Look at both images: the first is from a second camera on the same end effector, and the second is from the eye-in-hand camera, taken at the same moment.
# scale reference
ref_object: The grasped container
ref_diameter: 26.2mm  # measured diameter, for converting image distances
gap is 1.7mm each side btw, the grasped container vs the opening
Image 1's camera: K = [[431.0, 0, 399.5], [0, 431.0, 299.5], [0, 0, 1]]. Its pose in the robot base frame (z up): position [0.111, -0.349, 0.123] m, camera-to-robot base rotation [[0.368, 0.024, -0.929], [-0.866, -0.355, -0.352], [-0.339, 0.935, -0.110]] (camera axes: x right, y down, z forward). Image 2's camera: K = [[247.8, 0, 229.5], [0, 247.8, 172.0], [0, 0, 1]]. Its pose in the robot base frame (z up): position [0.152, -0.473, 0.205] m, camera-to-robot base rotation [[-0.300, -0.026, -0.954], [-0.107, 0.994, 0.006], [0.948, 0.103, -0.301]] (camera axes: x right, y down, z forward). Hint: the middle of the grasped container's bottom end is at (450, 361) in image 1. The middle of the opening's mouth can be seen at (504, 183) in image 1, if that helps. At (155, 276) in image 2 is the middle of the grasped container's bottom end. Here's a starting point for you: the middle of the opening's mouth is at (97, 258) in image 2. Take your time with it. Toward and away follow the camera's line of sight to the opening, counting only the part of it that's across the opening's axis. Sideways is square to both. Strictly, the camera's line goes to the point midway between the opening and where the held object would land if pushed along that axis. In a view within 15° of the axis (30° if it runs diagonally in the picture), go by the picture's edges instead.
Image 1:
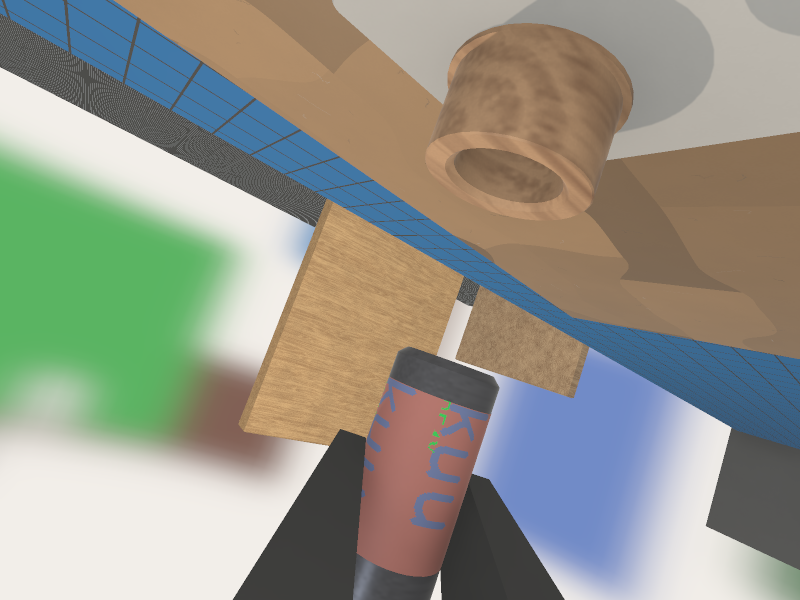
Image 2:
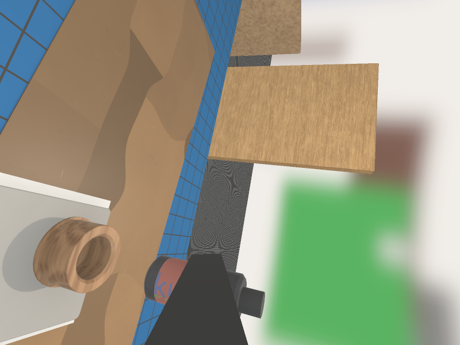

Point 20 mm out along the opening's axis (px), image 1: (480, 252)
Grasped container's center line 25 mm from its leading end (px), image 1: (416, 460)
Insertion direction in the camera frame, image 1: [0.34, -0.93, 0.11]
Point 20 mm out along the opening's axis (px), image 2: (120, 264)
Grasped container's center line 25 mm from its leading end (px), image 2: (191, 285)
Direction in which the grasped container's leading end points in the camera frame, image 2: [-0.95, -0.10, 0.30]
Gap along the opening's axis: 49.5 mm
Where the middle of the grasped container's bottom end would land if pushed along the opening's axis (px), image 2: (93, 259)
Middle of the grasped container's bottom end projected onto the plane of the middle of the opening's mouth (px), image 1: (512, 180)

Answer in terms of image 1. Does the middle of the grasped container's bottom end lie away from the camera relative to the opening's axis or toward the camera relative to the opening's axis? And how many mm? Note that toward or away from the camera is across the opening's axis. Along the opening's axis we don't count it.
3.1 mm toward

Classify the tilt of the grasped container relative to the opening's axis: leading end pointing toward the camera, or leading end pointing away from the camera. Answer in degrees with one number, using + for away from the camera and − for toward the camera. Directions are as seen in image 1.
0.0

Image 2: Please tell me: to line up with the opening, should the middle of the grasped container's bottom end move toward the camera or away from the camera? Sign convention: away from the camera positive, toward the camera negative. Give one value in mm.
+3.1

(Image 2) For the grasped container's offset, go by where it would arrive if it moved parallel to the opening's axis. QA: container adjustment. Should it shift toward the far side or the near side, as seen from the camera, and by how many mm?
Far side, 3.1 mm
